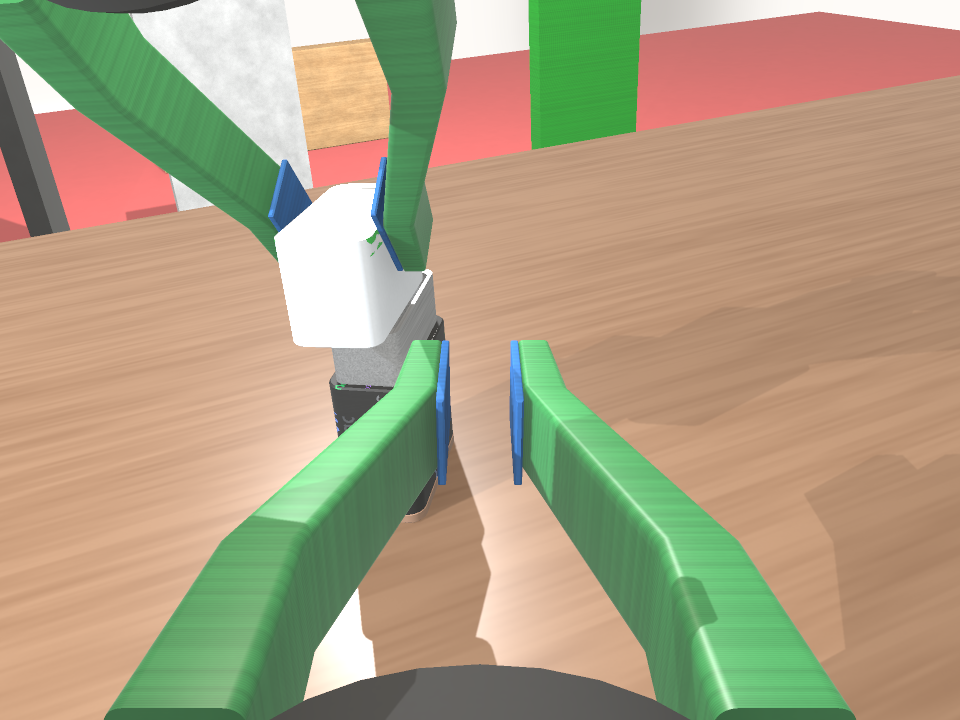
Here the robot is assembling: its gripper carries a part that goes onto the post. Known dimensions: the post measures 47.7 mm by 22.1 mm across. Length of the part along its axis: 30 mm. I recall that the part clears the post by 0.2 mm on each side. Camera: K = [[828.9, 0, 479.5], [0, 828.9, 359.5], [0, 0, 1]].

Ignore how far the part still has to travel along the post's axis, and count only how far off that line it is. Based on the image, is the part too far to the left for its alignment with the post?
Yes

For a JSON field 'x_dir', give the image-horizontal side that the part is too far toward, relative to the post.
left

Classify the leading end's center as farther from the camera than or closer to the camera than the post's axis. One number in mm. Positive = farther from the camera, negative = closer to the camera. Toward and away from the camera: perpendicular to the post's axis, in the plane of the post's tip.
-20.7

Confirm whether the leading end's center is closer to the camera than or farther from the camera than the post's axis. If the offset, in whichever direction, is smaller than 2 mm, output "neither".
Closer

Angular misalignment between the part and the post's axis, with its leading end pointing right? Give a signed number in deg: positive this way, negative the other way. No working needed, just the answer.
0.4

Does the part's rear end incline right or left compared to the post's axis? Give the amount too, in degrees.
Left, 0.4°

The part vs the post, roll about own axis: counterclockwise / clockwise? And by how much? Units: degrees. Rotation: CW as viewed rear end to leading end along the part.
Counterclockwise, 0.4°

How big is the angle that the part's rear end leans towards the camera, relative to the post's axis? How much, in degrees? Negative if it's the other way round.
-1.8

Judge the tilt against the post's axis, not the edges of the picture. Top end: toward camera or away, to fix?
toward
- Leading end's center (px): (362, 308)
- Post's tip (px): (383, 298)
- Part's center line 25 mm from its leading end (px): (350, 226)
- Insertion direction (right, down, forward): [0.05, 0.87, 0.49]
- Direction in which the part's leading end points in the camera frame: [0.06, 0.88, 0.47]
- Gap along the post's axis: 7.3 mm
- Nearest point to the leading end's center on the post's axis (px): (381, 277)
